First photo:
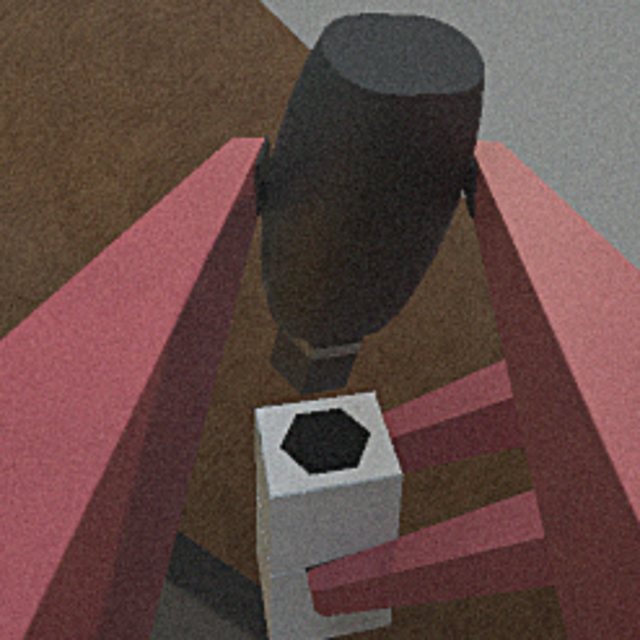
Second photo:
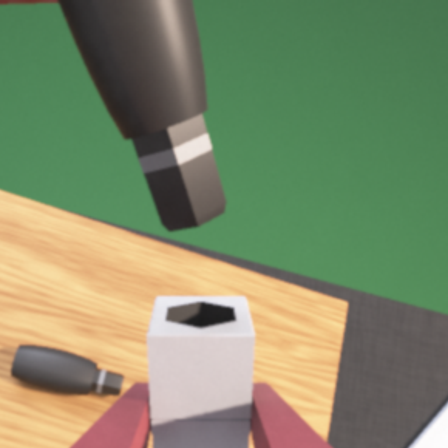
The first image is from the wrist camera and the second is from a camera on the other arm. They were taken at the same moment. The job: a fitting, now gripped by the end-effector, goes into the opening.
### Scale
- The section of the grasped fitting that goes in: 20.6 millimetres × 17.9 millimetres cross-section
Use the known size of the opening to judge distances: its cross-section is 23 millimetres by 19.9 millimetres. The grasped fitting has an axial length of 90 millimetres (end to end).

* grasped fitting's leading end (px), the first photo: x=311, y=362
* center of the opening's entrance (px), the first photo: x=325, y=439
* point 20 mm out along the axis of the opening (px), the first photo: x=327, y=375
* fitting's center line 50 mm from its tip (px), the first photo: x=355, y=215
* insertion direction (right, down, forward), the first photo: [-0.05, 0.91, 0.41]
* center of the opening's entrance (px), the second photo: x=200, y=313
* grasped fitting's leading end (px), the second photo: x=195, y=218
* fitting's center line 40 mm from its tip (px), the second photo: x=142, y=52
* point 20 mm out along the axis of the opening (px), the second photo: x=200, y=243
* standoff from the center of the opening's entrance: 25.9 mm
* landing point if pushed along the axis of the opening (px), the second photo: x=195, y=308
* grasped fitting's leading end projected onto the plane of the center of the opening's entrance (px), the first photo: x=309, y=447

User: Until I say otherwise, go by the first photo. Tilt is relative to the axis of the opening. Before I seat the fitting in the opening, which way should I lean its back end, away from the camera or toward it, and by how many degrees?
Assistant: Away from the camera, by 16 degrees.

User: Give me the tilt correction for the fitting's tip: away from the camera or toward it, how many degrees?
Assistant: Toward the camera, 16°

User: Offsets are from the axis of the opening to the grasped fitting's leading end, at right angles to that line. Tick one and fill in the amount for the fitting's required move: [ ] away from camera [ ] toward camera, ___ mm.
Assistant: Away from camera, 2.4 mm

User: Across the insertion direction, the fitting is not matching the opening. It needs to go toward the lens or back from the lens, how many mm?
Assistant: Back from the lens, 2.4 mm.

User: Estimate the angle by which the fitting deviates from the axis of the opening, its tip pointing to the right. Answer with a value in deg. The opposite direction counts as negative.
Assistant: -9
